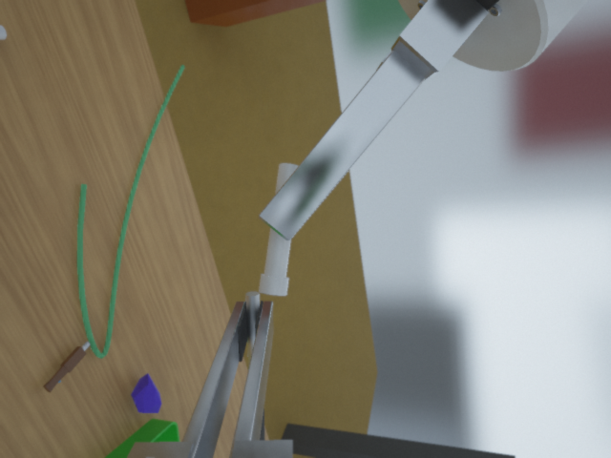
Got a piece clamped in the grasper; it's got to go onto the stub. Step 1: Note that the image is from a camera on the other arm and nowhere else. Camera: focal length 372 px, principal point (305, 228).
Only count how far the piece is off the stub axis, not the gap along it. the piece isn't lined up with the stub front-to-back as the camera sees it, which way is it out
forward, toward the camera
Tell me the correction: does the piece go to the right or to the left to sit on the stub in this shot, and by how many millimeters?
To the left, 9.2 millimeters
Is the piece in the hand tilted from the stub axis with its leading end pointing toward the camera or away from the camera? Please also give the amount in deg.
14° toward
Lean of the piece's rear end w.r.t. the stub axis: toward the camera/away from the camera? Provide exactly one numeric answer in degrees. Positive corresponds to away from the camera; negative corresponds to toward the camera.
14
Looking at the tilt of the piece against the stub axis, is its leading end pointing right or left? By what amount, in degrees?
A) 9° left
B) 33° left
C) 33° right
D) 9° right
A
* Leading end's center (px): (272, 293)
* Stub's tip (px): (252, 293)
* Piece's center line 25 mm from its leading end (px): (279, 239)
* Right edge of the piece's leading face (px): (286, 295)
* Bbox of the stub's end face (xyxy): [245, 291, 259, 296]
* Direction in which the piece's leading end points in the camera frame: [-0.13, 0.99, -0.08]
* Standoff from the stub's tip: 0.19 cm
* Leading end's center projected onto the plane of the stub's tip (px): (272, 297)
